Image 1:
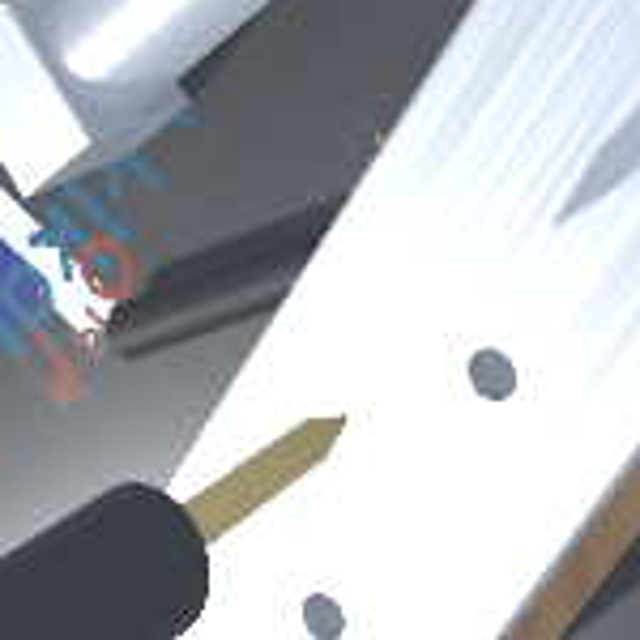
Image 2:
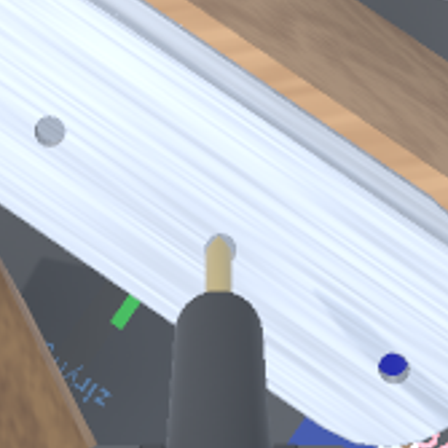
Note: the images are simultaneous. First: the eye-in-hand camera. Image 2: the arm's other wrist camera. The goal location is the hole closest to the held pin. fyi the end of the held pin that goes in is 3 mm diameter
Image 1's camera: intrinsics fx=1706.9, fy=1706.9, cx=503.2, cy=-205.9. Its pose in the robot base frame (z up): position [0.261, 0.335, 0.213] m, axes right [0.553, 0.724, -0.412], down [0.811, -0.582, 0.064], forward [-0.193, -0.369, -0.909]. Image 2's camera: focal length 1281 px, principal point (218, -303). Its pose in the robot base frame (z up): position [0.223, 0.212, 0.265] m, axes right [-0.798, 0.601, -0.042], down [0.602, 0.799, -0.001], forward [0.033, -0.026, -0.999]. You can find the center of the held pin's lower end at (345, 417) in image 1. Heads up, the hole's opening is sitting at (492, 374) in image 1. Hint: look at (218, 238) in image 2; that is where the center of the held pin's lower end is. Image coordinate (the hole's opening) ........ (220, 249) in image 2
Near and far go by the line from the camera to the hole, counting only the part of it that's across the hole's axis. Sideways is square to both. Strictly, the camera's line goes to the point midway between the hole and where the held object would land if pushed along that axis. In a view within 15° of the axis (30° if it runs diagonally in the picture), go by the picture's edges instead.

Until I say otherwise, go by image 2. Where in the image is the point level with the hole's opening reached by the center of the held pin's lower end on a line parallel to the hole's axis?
(222, 201)

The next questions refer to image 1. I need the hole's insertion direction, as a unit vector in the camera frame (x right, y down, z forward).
[0.41, -0.06, 0.91]

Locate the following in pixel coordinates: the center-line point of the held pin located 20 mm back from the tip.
(176, 538)

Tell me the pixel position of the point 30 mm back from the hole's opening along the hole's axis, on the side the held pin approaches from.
(274, 568)

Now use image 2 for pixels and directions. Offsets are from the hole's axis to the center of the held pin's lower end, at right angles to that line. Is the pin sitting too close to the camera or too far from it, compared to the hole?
Too close

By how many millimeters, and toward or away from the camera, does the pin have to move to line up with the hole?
6.1 mm away from the camera.

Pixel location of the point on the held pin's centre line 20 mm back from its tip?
(218, 320)

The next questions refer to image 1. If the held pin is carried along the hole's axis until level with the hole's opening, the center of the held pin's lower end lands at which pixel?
(418, 358)

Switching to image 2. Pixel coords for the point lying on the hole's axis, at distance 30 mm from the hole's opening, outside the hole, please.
(209, 373)

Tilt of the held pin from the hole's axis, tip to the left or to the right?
left

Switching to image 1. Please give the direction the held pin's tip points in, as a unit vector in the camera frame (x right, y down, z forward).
[0.41, -0.02, 0.91]
